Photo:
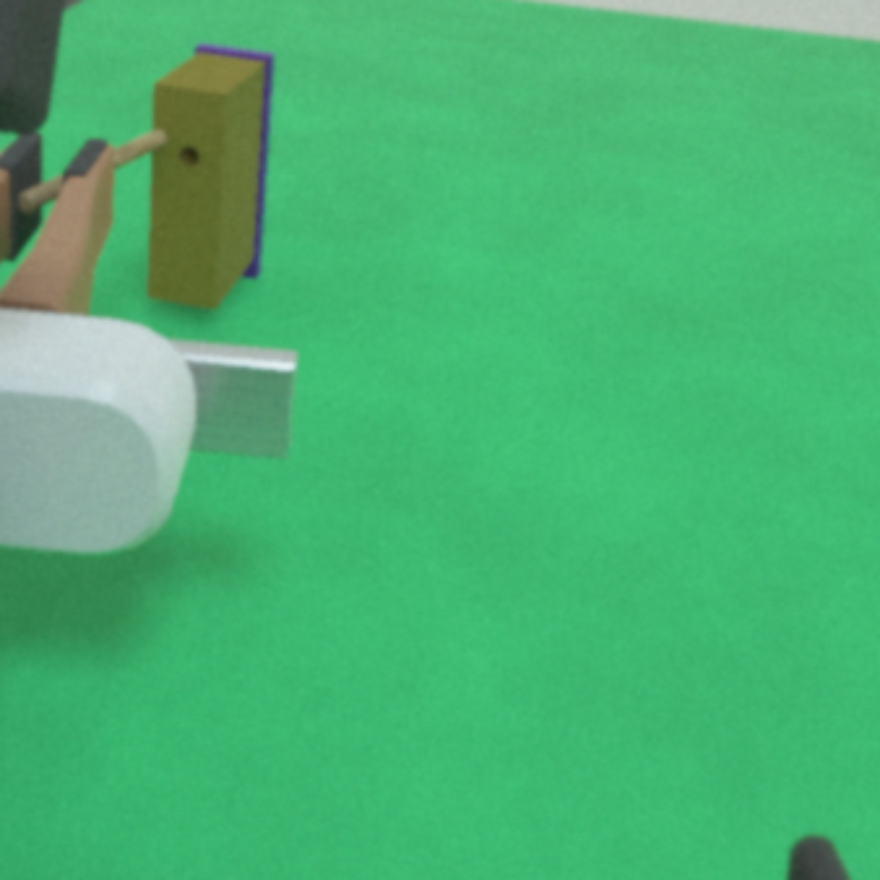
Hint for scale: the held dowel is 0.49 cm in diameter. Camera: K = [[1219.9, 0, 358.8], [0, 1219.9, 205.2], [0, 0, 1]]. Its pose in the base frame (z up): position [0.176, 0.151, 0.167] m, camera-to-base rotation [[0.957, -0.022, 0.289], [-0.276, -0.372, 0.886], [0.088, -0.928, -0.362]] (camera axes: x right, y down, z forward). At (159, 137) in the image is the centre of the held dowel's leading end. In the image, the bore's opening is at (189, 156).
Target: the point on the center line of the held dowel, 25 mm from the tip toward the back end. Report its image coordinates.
(108, 162)

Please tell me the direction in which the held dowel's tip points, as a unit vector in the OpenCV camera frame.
[0.38, -0.31, 0.87]

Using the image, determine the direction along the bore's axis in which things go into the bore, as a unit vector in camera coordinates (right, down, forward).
[0.21, -0.34, 0.92]

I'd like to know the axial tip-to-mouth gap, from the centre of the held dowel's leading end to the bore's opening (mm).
0.5

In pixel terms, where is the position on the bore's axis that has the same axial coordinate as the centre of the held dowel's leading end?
(188, 157)

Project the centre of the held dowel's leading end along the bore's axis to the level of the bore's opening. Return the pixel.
(160, 137)

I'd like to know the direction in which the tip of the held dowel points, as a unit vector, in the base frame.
[0.63, 0.78, 0.00]

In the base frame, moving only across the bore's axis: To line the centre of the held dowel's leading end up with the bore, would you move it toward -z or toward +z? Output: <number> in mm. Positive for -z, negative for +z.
4.5

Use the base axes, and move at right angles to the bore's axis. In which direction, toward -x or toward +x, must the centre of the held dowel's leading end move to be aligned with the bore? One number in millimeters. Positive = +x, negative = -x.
7.6

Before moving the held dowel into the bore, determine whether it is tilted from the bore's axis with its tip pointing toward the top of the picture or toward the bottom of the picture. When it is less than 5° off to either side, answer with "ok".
ok

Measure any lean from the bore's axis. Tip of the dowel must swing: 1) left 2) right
1

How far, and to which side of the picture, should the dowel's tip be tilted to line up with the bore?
10.7° to the left

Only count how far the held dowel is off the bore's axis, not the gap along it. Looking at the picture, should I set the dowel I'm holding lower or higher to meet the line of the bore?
lower

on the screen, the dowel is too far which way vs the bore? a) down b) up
b

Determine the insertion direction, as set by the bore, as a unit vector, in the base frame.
[0.47, 0.88, 0.00]

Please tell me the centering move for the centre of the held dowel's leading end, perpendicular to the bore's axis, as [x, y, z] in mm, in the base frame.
[7.6, -4.0, -4.5]

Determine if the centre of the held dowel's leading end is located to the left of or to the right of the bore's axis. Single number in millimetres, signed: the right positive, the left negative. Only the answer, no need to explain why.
-8.1

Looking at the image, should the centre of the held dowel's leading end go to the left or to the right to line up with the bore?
Right
